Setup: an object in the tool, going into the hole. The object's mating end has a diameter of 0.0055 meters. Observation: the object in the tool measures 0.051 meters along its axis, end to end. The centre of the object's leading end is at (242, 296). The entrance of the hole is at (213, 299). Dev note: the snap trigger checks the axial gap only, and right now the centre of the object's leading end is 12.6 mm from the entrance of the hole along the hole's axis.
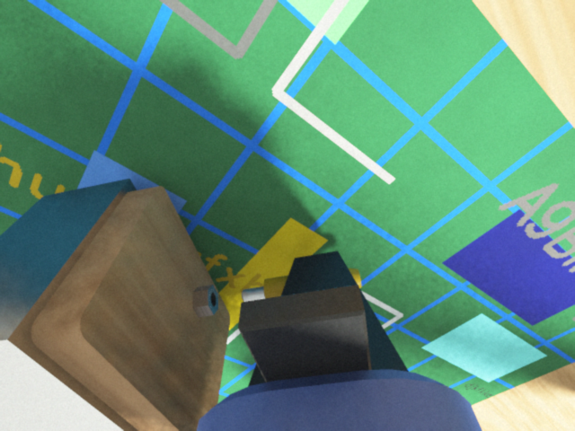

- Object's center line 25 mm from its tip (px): (298, 287)
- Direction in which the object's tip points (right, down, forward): [-0.98, 0.18, 0.11]
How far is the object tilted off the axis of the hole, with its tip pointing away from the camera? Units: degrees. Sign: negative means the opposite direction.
0.0
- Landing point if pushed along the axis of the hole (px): (215, 300)
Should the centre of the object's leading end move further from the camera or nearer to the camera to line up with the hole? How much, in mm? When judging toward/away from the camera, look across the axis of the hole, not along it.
2.5 mm nearer
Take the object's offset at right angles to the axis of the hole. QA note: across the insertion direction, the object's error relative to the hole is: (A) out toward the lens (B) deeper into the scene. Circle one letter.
B
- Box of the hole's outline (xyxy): [210, 292, 215, 306]
